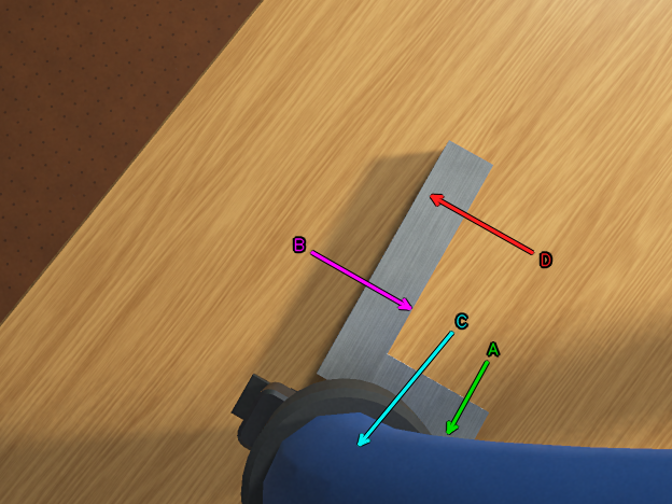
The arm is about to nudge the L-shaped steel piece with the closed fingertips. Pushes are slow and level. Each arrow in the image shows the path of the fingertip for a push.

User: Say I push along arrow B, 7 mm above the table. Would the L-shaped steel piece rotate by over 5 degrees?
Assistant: No.
